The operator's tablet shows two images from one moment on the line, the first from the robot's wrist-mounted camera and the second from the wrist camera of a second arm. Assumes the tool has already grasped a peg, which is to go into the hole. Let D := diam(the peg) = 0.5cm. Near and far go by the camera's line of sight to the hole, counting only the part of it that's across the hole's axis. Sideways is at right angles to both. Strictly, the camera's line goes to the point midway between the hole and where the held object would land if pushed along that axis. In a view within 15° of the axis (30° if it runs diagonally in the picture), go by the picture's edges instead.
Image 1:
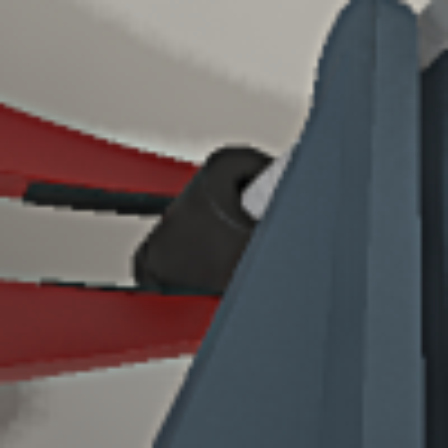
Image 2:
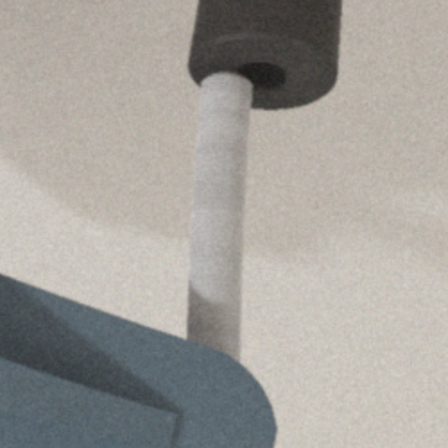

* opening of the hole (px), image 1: (254, 188)
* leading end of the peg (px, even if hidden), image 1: (255, 205)
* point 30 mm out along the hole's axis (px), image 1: (361, 59)
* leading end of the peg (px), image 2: (227, 80)
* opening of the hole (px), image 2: (262, 77)
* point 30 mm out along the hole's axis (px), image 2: (239, 388)
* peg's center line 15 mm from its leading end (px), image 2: (217, 231)
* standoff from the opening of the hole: 1 mm
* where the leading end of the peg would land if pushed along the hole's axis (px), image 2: (228, 74)
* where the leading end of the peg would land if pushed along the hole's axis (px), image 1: (253, 208)

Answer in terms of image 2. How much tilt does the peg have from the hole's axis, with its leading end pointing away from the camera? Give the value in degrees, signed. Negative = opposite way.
-5

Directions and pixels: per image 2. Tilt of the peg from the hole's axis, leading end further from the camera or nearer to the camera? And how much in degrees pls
5° nearer

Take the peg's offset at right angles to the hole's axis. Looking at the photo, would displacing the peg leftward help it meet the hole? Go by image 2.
No

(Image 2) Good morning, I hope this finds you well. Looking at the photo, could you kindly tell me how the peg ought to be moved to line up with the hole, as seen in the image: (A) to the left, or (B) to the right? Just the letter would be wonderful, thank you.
B

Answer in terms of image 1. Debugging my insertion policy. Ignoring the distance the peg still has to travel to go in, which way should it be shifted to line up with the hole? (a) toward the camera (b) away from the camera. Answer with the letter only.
b
